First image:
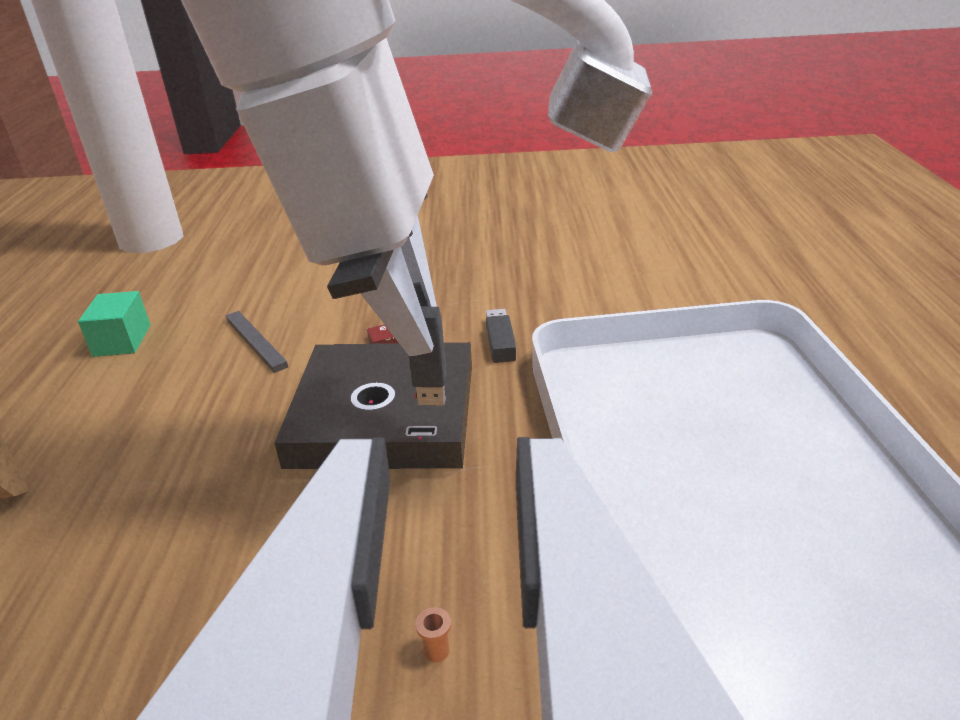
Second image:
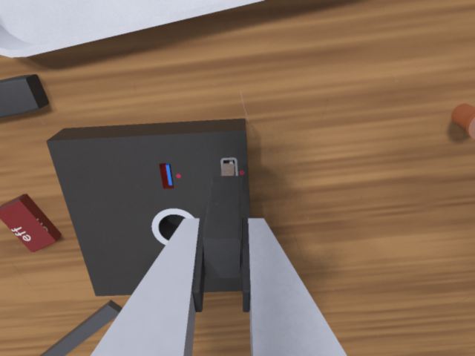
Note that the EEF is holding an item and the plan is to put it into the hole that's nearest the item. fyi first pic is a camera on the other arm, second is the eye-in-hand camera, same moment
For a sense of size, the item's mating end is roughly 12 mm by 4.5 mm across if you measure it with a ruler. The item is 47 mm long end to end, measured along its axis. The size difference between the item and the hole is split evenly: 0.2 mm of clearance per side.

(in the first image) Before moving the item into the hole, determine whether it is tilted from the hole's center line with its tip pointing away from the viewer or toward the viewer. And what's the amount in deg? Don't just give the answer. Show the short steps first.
If it were straight, the item would be seen about 53° from end-on
It's seen about 53° from end-on
Its tail end leans 53 - 53 = 0°
Answer: 0 degrees
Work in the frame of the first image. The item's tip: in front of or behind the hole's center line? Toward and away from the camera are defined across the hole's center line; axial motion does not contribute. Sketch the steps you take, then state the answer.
The first image: tip at (431, 402), hole at (421, 430)
The second image: tip at (228, 177), hole at (229, 173)
Let g be the gap along the axis, d the offset away from the first image's camera, and s the offset to the right in the first image
s ≈ 6.2 mm
In the first image it looks 12.1 mm out along the axis: 0.77 g + 0.64 d - 0.01 s = 12.1
In the second image it looks -0.3 mm across the axis (right is positive): -0.95 d - 0.31 s = -0.3
Solving: g = 17.2 mm, d = -1.7 mm
Answer: in front
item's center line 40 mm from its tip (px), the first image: (423, 327)
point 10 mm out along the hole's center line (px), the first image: (419, 414)
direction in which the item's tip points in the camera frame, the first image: [0.05, 0.83, 0.56]
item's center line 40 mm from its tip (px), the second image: (223, 241)
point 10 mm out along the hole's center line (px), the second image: (229, 183)
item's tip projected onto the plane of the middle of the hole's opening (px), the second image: (230, 159)
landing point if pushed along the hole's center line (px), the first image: (434, 431)
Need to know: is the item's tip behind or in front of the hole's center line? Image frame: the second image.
in front
